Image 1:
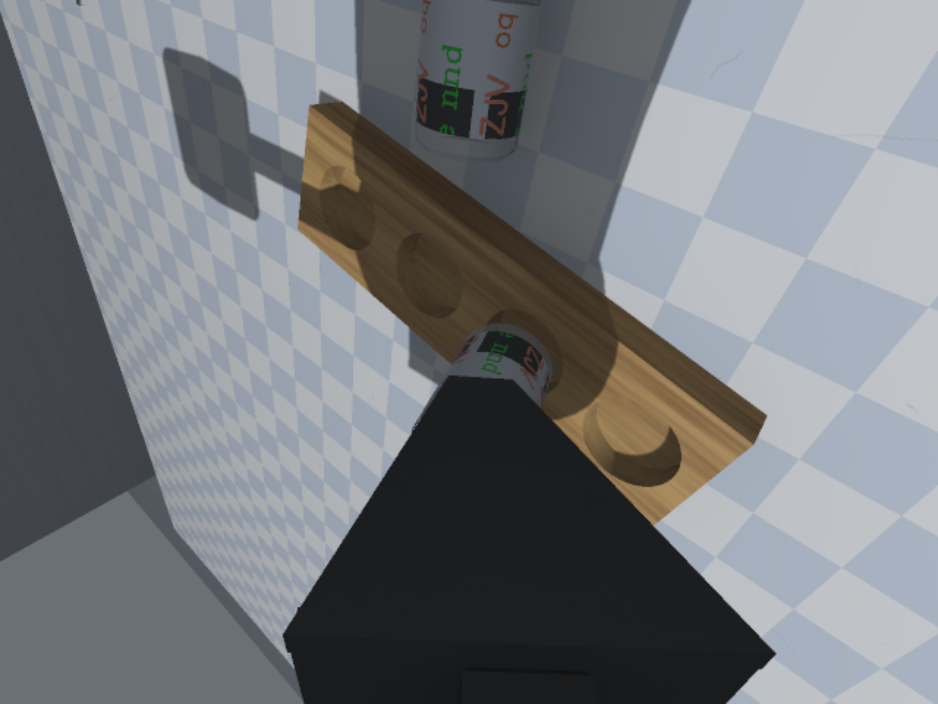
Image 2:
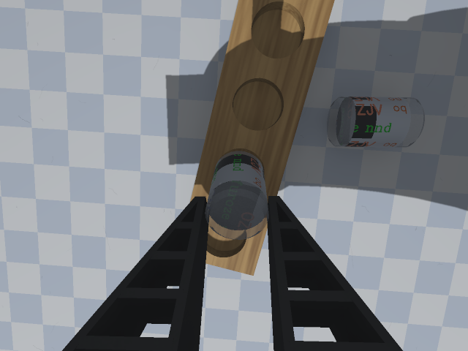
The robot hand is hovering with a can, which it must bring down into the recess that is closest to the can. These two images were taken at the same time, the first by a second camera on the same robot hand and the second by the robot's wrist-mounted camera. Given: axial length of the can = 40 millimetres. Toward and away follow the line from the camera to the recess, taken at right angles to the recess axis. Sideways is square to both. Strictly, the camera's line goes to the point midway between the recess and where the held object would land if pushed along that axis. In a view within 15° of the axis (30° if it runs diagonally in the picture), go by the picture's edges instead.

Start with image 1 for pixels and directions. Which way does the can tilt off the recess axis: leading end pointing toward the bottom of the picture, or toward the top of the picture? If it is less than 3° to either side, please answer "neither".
up

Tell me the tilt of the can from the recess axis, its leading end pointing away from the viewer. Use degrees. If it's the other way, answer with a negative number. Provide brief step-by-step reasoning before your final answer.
Leading end at (507, 359)
10 mm back along its center line: (498, 380)
If it were straight, that would be at (486, 375)
The difference has a component of 4.3 px toward the viewer
At about 2.53 px/mm, that's 4.3 / 2.53 = 1.7 mm
Its rear end leans asin(1.7 / 10) = 10° that way, so its leading end points away from the viewer
Final answer: 10

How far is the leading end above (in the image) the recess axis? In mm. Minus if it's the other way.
0.9

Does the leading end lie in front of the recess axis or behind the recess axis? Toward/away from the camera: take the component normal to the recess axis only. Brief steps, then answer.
Leading end at (507, 359), recess at (521, 353)
Gap along the axis ≈ 4.8 mm
Pushed straight in, it lands at (517, 352)
Its miss has a component of 2.5 px away from the viewer
Scale that way ≈ 2.53 px/mm
Offset = 2.5 / 2.53 = 1.0 mm
Final answer: behind
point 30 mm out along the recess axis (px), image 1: (454, 403)
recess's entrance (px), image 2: (239, 172)
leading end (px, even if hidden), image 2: (239, 171)
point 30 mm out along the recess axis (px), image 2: (239, 182)
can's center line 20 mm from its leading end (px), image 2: (238, 191)
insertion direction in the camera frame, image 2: [0.03, -0.15, 0.99]
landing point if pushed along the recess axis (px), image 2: (239, 170)

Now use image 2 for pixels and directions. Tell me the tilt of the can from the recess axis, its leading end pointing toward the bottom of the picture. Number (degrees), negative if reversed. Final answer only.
-20

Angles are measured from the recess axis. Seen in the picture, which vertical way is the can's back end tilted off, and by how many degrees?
Down, 20°

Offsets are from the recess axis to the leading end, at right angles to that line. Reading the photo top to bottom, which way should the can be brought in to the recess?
Toward the bottom
